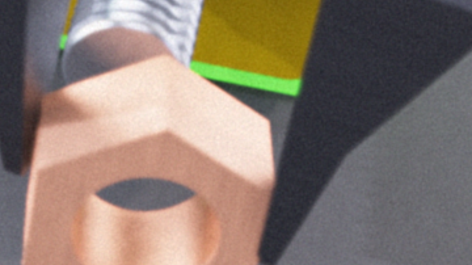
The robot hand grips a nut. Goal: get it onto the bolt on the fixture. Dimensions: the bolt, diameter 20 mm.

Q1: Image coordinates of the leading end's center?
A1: (145, 158)
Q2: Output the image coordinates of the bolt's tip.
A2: (123, 73)
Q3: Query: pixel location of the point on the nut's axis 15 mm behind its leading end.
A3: (145, 225)
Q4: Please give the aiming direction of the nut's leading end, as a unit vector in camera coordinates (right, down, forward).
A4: [0.08, -0.67, 0.74]
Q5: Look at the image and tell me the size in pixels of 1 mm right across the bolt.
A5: 6.5
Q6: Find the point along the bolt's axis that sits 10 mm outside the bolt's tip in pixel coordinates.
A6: (112, 115)
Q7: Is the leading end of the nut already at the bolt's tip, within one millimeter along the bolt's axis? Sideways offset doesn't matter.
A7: No
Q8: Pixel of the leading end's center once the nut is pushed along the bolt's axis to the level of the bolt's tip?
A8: (162, 78)
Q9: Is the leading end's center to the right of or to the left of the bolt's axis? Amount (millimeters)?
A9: Right, 6.1 mm
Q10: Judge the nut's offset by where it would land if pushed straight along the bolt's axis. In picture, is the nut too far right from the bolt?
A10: Yes
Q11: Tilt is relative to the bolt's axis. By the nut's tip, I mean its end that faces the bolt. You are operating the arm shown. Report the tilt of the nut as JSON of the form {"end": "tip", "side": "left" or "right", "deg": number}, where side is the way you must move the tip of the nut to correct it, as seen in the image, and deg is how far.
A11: {"end": "tip", "side": "right", "deg": 8}
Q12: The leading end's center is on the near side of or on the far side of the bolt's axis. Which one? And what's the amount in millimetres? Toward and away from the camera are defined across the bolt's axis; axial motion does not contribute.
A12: Near side, 0.8 mm
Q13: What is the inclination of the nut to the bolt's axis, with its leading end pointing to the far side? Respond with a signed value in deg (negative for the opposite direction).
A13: 6
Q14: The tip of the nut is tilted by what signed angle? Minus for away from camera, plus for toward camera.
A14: -6°
